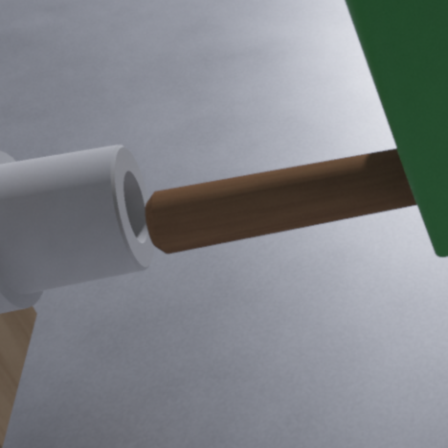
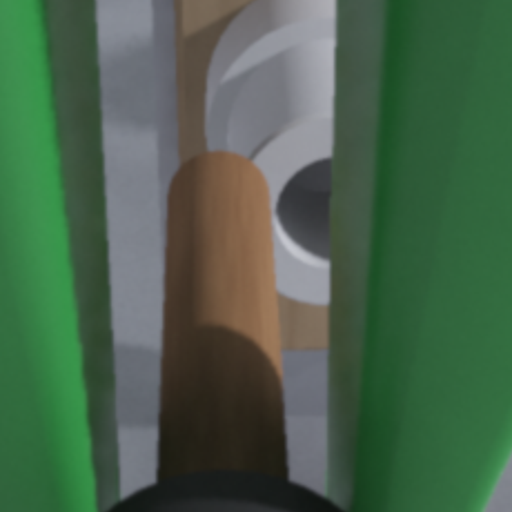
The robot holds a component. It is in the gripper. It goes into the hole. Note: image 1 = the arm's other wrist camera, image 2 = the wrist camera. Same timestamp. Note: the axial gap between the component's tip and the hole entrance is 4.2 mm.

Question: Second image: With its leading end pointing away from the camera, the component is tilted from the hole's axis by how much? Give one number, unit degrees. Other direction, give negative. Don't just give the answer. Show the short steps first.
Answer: Leading end at (218, 192)
30 mm back along its center line: (221, 385)
If it were straight, that would be at (221, 385)
The difference has a component of 0.0 px away from the camera
At about 12.18 px/mm, that's 0.0 / 12.18 = 0.0 mm
Its tail end leans asin(0.0 / 30) = 0° that way
Final answer: 0

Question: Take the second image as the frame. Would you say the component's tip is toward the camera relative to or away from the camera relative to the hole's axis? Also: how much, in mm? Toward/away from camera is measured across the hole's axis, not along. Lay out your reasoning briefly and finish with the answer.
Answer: The second image: leading end at (218, 192), hole at (336, 213)
The first image: leading end at (152, 224), hole at (135, 207)
Let g be the gap along the axis, d the offset away from the second image's camera, and s the offset to the right in the second image
s ≈ -9.9 mm
In the second image it looks -3.3 mm out along the axis: 0.45 g + 0.89 d + 0.07 s = -3.3
In the first image it looks 1.5 mm out along the axis: 0.97 g + 0.16 d + 0.18 s = 1.5
Solving: g = 4.2 mm, d = -5.1 mm
Final answer: Toward, 5.1 mm
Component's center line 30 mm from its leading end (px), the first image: (374, 182)
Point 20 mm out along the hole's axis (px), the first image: (273, 181)
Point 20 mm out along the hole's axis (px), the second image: (352, 331)
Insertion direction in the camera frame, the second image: [0.01, -0.62, 0.78]
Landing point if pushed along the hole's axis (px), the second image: (218, 170)
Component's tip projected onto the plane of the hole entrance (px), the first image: (119, 230)
